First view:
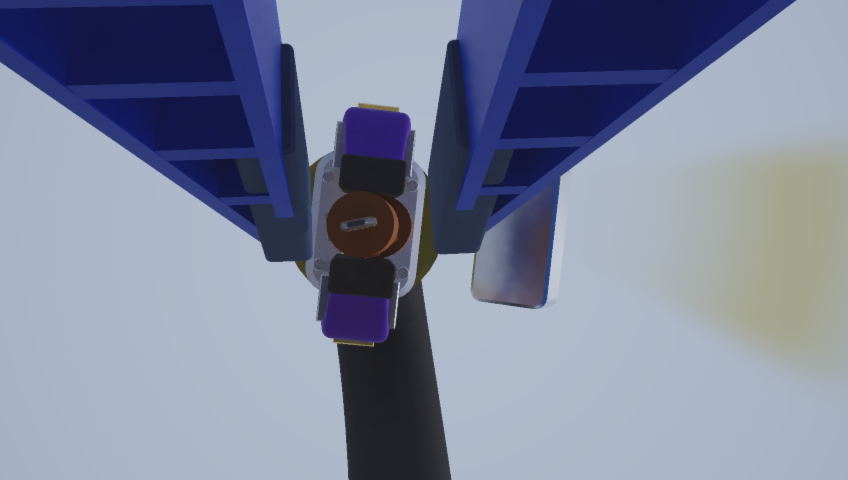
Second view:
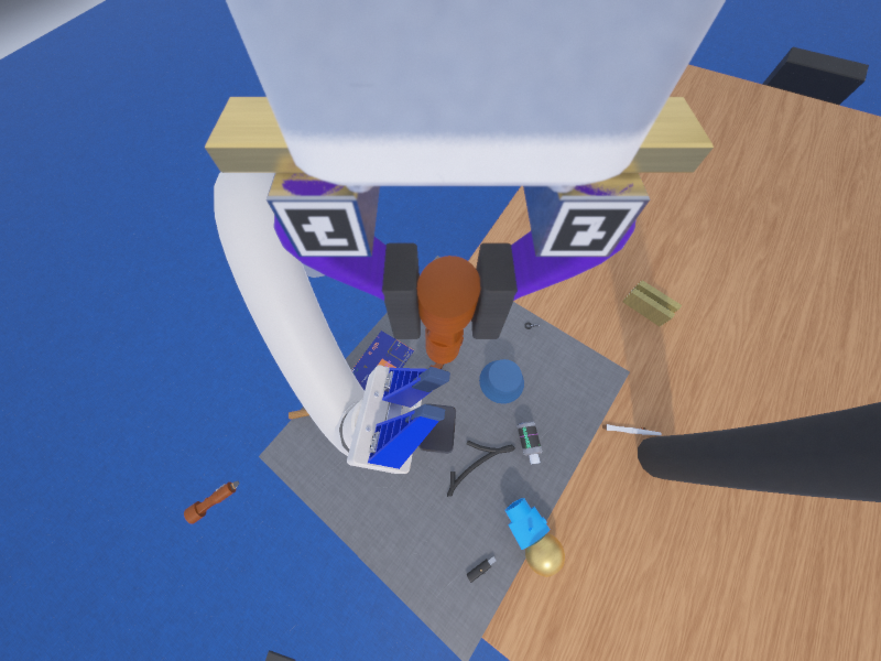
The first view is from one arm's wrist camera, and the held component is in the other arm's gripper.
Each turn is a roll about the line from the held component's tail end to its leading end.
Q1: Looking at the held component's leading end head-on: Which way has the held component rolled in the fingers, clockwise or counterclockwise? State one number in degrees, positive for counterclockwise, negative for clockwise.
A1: 18
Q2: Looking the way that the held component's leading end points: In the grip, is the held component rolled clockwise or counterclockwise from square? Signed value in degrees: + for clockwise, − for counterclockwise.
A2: 18
